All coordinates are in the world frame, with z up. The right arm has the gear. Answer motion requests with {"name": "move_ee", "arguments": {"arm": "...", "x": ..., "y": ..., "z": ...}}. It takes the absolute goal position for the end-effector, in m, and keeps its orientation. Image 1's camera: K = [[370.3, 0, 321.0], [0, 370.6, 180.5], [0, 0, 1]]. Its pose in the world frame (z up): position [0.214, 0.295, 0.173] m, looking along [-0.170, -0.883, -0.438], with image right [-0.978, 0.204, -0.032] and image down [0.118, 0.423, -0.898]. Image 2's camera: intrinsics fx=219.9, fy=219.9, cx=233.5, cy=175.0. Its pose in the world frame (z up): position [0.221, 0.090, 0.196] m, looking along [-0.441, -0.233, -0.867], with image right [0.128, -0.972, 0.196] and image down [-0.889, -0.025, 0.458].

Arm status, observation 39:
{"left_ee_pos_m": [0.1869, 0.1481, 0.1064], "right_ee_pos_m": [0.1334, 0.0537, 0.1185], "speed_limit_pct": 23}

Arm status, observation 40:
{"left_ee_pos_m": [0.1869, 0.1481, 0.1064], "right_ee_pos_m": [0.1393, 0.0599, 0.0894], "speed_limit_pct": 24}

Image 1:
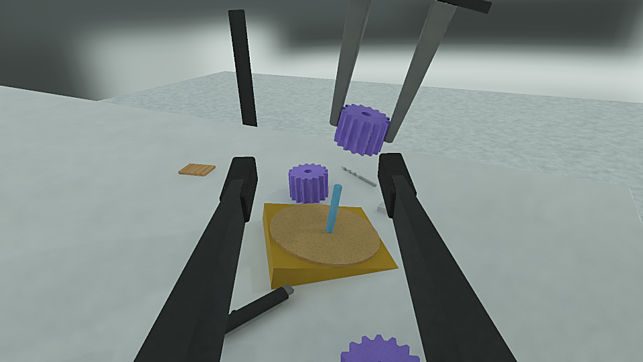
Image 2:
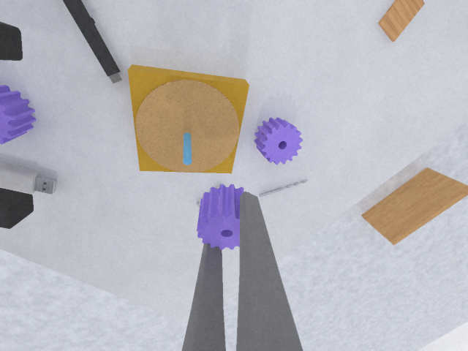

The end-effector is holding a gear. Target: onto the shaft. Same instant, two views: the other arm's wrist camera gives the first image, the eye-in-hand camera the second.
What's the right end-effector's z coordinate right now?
0.0894 m
